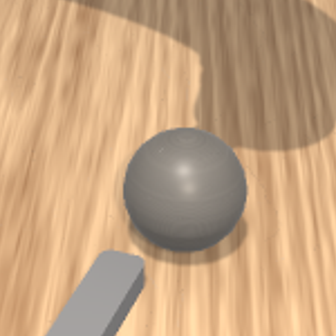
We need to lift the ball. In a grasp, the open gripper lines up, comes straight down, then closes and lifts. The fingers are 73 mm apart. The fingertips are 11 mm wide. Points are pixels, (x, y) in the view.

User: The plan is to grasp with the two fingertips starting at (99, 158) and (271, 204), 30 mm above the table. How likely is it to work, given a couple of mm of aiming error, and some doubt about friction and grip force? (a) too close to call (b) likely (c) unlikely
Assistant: b
